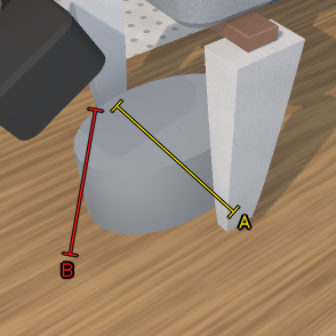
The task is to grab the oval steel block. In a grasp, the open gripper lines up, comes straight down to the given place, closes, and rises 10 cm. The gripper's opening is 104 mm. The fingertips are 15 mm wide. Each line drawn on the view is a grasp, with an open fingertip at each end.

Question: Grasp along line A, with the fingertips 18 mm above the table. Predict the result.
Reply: It's held firmly, and lifts cleanly.
